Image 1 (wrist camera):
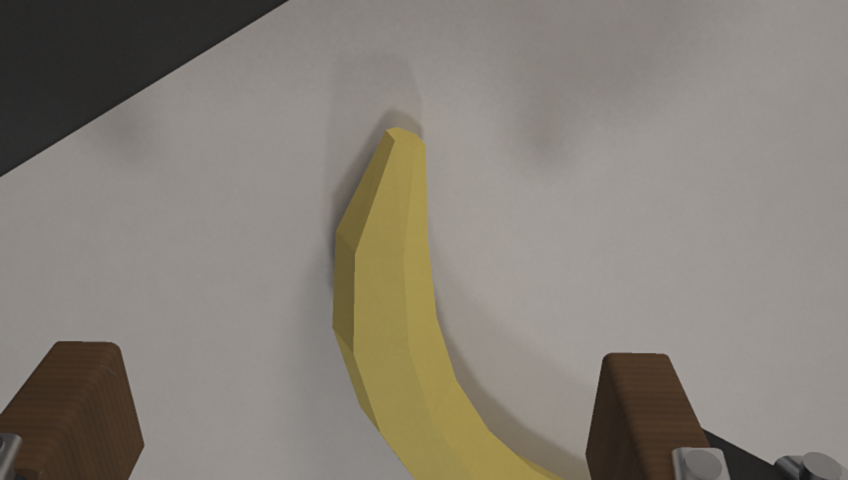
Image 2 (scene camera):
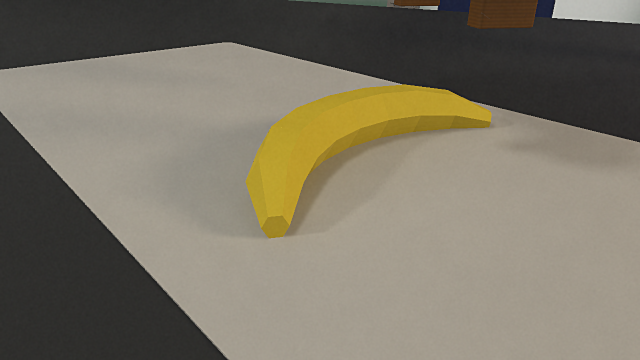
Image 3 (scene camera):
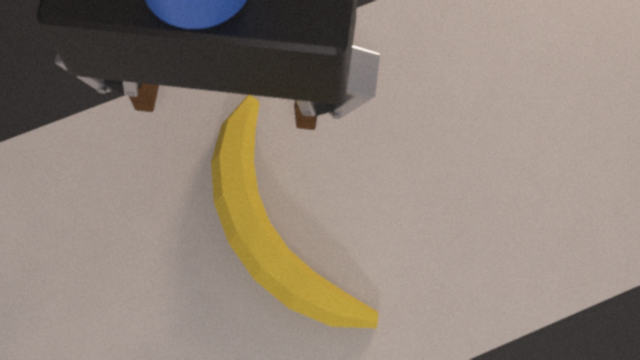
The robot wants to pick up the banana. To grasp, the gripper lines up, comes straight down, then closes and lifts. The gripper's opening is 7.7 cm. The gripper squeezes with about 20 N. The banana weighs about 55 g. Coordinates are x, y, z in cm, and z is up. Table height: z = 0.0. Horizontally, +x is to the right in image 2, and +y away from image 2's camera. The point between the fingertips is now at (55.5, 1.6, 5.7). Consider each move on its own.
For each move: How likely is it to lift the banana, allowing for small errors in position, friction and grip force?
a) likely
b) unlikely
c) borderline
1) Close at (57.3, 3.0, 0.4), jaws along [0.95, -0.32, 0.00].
b
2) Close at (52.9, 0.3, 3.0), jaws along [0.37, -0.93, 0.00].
b
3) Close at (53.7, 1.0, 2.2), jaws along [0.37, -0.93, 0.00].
b
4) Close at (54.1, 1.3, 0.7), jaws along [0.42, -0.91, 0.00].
a
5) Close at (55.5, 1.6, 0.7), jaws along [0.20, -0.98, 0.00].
a
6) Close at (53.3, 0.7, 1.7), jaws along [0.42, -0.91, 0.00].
c
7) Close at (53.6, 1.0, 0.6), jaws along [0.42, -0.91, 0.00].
a
